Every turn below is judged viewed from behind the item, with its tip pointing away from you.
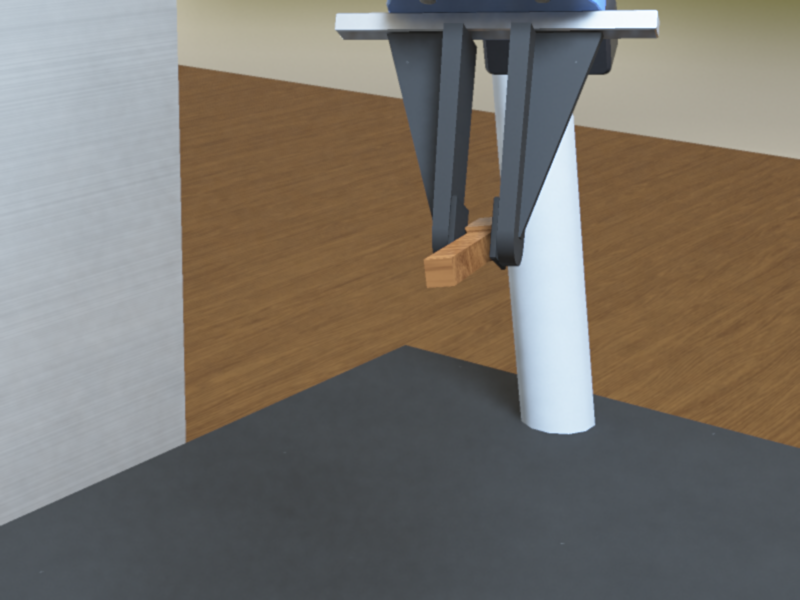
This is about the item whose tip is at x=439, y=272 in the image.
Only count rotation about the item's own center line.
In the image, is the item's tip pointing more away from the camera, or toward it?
toward
